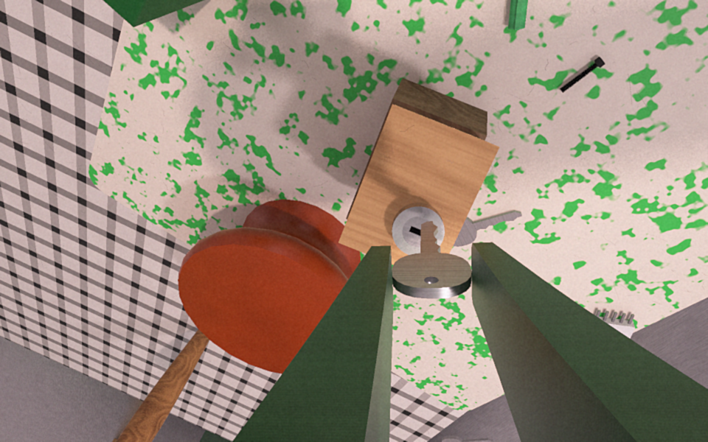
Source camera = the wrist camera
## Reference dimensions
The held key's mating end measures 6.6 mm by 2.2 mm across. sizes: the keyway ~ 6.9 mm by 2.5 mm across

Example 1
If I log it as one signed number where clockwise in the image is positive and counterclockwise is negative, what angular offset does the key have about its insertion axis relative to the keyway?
-25°
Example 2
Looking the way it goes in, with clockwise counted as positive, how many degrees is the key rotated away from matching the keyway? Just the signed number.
-25
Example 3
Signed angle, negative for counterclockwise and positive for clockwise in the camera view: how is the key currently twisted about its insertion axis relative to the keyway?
-25°
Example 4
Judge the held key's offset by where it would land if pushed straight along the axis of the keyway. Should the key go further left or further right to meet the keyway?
left
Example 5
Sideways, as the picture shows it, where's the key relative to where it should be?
Too far right
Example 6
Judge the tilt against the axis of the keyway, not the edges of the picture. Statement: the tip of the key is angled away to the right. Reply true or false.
true
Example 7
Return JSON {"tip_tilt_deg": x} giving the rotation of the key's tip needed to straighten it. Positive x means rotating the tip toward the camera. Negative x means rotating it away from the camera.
{"tip_tilt_deg": -6}
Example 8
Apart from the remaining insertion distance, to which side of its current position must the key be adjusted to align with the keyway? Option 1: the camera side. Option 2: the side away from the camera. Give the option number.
2
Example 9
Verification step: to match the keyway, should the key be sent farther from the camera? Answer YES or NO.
YES
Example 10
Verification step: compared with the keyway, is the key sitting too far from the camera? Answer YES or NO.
NO
